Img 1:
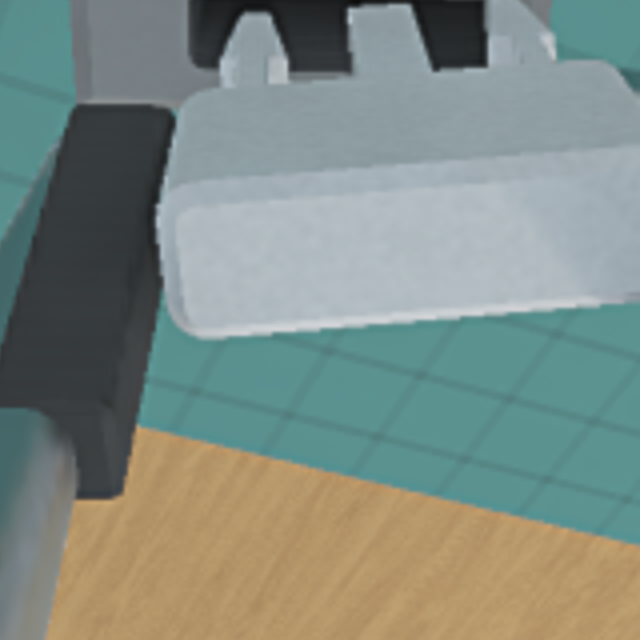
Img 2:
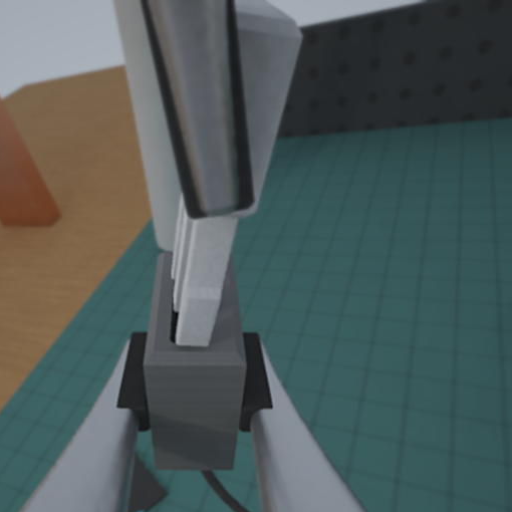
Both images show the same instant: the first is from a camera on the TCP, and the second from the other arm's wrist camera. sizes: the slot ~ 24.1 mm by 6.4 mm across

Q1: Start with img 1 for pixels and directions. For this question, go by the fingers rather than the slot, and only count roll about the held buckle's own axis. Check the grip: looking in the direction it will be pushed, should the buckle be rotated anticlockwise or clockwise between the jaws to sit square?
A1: It should be rotated clockwise between the jaws.
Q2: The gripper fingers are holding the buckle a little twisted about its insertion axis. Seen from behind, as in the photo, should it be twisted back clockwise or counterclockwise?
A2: Clockwise
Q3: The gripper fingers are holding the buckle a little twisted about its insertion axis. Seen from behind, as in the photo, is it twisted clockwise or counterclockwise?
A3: Counterclockwise
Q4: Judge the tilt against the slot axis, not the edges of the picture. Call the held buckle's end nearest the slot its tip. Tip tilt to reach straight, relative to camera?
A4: 8° toward the camera.
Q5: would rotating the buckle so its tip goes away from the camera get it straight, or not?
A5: no
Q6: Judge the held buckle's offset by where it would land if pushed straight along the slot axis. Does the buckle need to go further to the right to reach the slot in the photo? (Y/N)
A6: N
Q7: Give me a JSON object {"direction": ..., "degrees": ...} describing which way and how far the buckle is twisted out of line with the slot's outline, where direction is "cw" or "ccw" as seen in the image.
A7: {"direction": "ccw", "degrees": 5}
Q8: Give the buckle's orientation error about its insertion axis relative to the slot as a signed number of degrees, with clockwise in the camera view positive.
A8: -5°
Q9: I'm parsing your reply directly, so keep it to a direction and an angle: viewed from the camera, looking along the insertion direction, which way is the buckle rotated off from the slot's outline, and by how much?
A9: counterclockwise 5°
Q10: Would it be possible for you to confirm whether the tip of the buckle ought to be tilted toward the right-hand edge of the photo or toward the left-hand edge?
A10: It ought to be tilted toward the right-hand edge.
